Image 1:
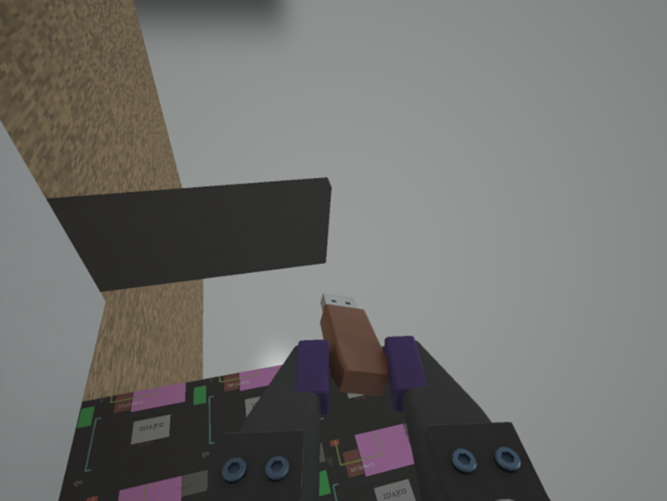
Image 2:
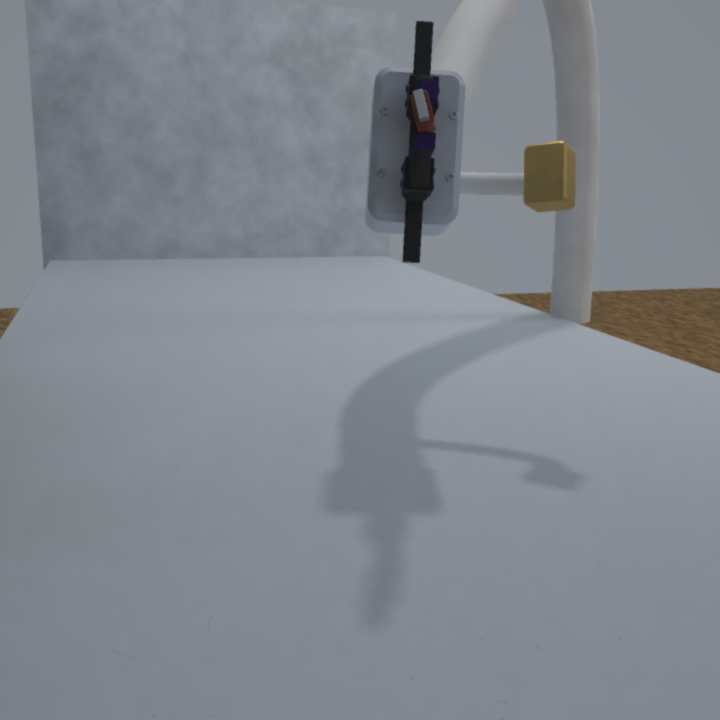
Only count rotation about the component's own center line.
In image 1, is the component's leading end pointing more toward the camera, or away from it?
away
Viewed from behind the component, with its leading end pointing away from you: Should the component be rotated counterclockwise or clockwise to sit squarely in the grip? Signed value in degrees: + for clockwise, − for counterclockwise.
-17
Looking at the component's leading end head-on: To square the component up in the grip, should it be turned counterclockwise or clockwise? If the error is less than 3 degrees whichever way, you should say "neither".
clockwise
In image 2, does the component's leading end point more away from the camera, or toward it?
toward
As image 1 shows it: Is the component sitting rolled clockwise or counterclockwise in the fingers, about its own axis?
clockwise
